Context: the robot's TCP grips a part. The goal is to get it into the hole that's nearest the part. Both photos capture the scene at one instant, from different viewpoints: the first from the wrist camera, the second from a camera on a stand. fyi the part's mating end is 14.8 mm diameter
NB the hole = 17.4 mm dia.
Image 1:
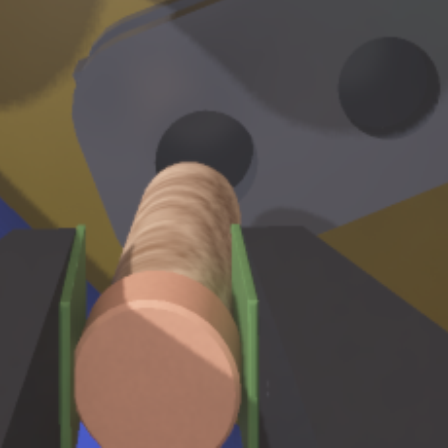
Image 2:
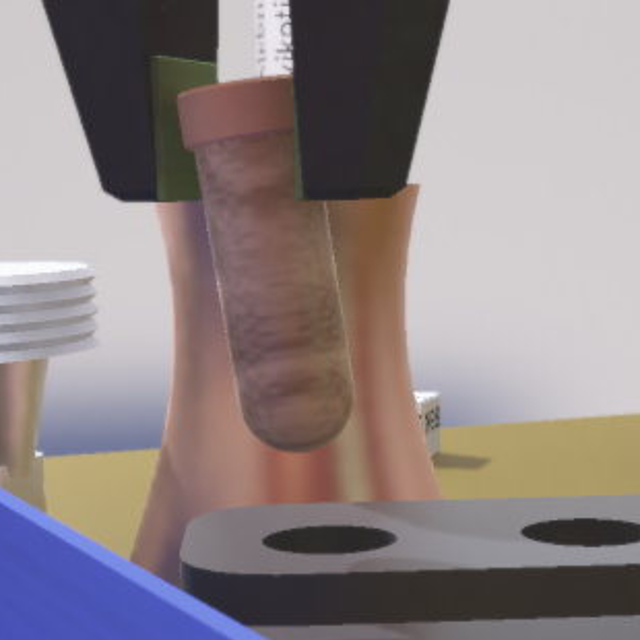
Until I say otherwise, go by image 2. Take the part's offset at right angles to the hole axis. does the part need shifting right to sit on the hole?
yes
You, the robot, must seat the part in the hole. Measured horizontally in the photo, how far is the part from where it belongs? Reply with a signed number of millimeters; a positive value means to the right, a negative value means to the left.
-2.8 mm
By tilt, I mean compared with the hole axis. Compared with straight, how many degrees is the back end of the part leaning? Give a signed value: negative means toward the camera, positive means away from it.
+2°
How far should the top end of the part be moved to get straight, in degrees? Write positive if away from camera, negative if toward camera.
-2°
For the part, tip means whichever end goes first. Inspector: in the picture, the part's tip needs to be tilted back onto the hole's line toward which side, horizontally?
Left
